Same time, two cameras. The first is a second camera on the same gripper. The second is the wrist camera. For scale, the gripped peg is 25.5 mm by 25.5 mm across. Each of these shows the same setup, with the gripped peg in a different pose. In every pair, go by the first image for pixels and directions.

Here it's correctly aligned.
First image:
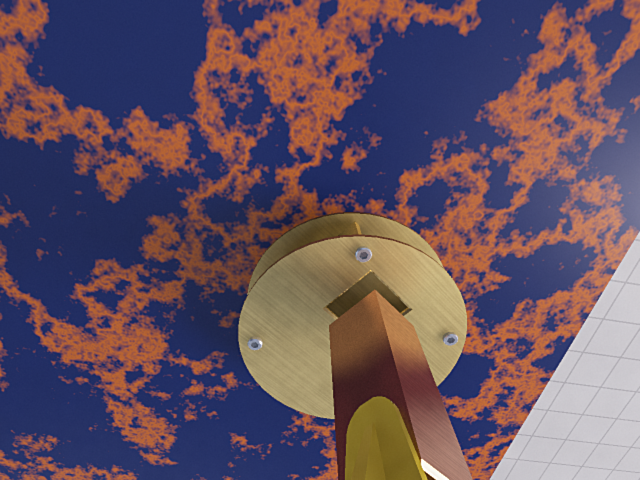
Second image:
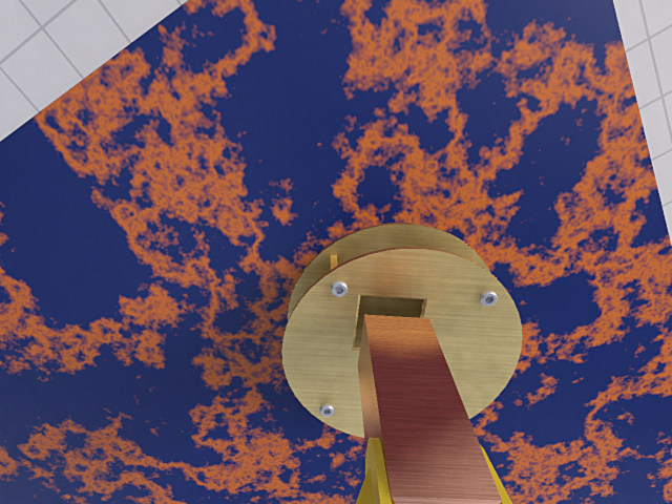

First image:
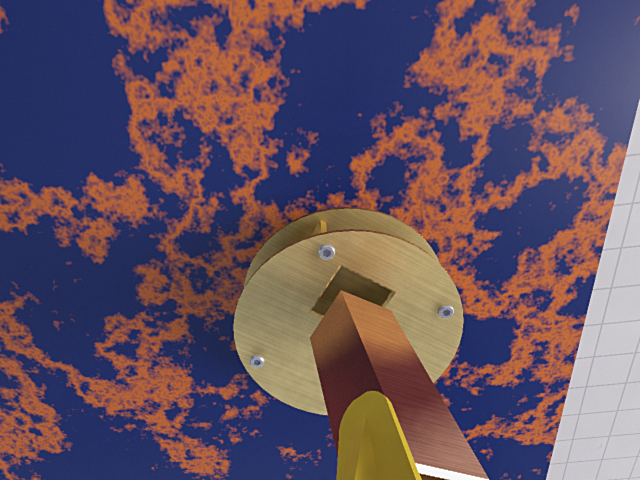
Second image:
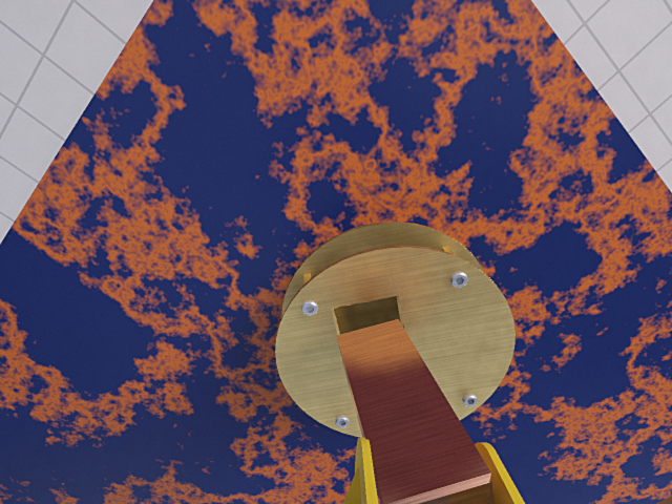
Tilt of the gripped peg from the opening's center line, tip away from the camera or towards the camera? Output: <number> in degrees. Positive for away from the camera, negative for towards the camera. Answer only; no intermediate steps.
-2

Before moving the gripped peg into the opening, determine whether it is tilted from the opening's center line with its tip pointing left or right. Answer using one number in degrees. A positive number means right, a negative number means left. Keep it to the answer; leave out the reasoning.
-9

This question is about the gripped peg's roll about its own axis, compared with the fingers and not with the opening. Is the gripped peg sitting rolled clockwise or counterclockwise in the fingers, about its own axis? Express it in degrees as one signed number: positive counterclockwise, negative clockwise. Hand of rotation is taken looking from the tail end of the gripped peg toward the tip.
17

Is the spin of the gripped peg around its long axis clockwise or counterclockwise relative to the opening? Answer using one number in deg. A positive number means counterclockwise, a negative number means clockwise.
-1

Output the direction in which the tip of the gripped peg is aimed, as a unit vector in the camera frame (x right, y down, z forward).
[-0.18, -0.43, 0.88]

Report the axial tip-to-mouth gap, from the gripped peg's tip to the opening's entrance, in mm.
11.9 mm
